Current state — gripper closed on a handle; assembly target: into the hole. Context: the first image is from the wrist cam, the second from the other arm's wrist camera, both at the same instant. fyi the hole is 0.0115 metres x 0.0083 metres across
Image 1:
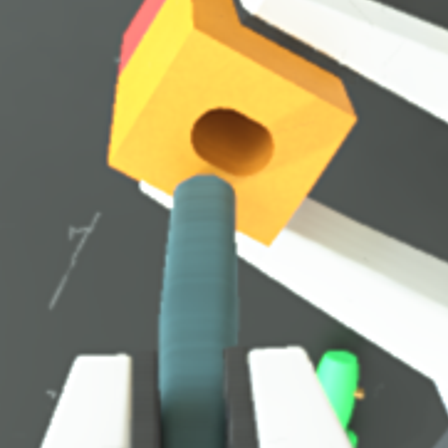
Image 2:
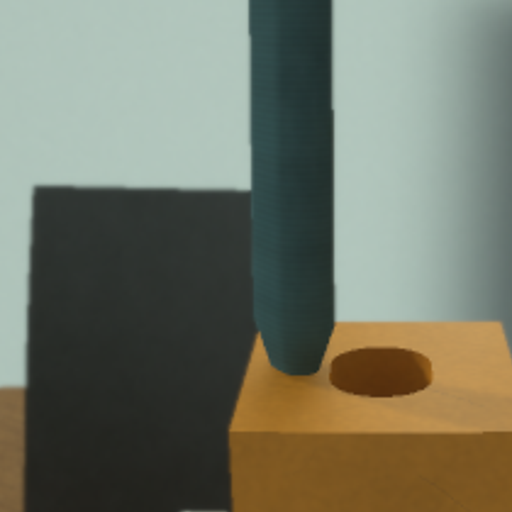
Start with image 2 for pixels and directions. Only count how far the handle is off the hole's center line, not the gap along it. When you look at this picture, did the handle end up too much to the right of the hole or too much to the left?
left

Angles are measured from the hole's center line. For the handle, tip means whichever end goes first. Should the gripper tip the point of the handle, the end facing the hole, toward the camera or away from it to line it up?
Away from it

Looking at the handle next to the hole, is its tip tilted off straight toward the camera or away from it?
Its tip is tilted off toward the camera.

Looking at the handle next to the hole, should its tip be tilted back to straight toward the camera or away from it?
Its tip should be tilted back away from the camera.
